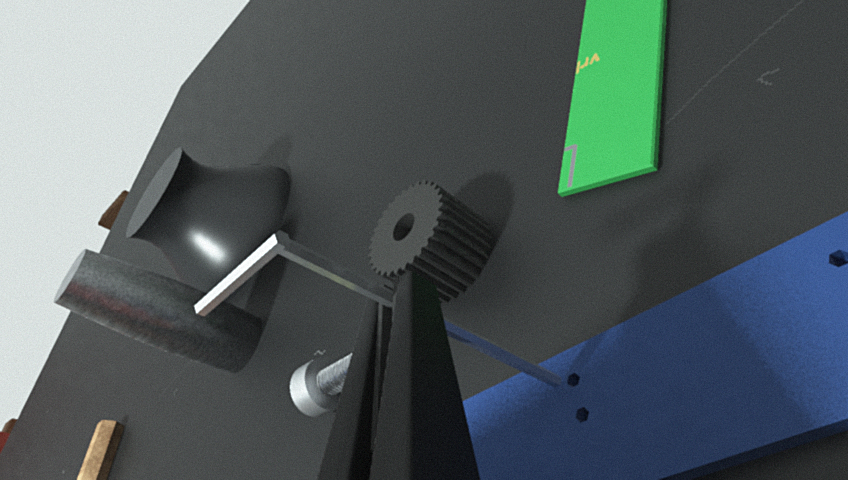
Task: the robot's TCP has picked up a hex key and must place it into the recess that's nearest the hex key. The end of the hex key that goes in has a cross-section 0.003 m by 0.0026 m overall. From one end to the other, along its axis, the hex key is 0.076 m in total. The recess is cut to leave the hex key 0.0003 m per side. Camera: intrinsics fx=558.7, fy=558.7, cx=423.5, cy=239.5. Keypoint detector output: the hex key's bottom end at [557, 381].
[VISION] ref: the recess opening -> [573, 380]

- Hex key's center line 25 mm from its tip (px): [484, 345]
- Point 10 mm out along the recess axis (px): [547, 365]
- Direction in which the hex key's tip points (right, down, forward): [0.73, 0.43, 0.53]
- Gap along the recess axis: 2.9 mm
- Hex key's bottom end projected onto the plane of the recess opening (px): [564, 385]
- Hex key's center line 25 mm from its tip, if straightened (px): [487, 343]
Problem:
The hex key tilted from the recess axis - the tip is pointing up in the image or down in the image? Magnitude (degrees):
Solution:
1 degree up
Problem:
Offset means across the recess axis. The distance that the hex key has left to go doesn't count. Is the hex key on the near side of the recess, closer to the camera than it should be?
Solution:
No
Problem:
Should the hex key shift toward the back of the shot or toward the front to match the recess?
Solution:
Toward the front
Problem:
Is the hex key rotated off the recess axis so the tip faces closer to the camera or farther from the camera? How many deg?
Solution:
1 degree closer
